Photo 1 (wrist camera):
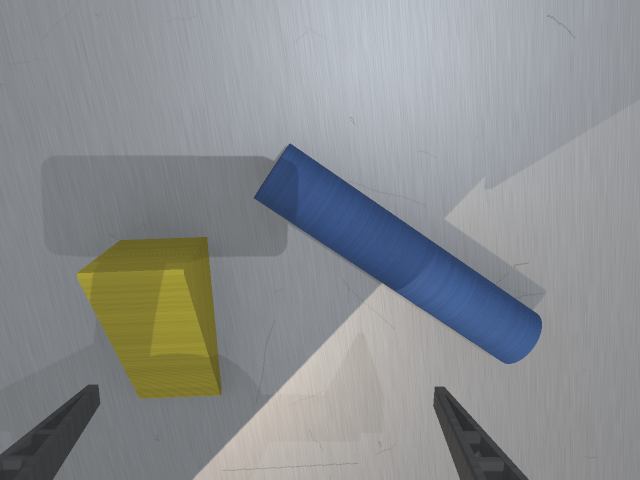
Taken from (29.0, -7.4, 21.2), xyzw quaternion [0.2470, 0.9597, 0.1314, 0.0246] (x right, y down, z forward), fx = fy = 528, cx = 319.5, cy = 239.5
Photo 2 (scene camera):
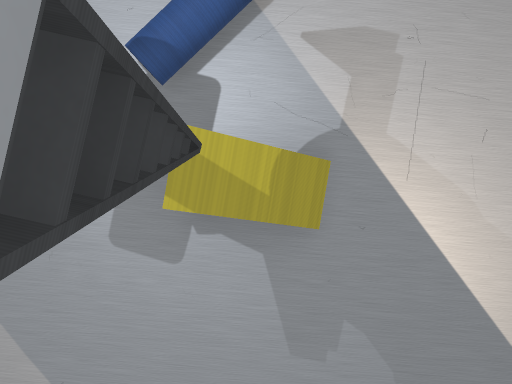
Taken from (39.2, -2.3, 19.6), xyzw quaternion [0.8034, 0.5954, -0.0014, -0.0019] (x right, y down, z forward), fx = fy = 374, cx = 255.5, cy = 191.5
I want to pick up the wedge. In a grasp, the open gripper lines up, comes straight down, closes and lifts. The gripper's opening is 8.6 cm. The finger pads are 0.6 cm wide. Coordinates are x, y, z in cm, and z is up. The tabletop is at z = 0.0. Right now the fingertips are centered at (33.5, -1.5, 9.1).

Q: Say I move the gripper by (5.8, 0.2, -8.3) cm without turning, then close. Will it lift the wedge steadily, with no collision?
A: Yes.
